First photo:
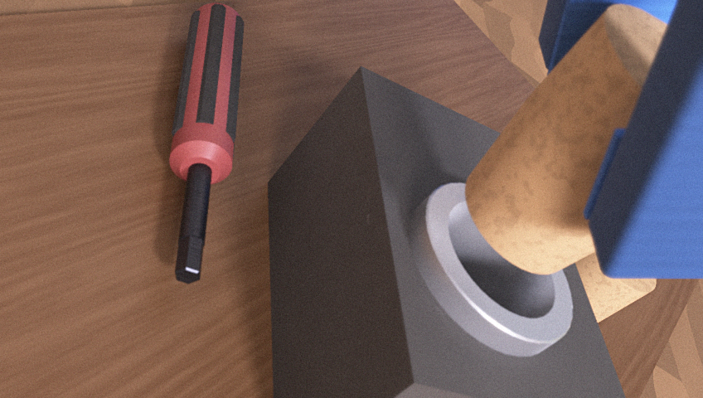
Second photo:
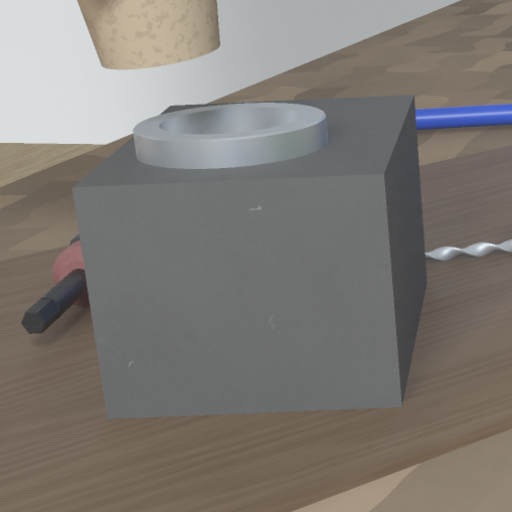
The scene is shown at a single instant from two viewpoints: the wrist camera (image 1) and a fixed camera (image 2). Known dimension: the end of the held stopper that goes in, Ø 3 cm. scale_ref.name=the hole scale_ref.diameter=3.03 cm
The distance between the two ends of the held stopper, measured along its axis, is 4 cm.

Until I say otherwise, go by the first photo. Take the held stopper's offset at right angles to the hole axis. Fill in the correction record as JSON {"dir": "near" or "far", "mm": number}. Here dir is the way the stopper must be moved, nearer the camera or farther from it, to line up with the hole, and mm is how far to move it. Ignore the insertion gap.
{"dir": "far", "mm": 12.3}
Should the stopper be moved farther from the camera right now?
Yes
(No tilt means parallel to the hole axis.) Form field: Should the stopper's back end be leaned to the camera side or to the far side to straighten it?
The back end should be leaned 6° to the far side.
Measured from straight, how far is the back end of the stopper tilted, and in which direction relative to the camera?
6°, toward the camera
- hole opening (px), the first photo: (502, 257)
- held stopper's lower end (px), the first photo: (517, 218)
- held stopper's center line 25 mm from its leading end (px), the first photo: (612, 137)
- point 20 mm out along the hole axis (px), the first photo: (569, 202)
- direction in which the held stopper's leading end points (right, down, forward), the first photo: [-0.49, 0.57, 0.66]
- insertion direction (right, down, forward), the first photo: [-0.55, 0.59, 0.58]
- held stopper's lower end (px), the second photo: (161, 54)
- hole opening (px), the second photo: (230, 120)
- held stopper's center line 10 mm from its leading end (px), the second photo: (150, 6)
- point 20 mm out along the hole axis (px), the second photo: (219, 26)
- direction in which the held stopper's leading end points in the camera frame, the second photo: [0.12, 0.90, 0.41]
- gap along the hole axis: 15.4 mm
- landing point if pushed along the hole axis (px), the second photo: (170, 127)
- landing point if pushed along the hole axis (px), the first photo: (466, 261)
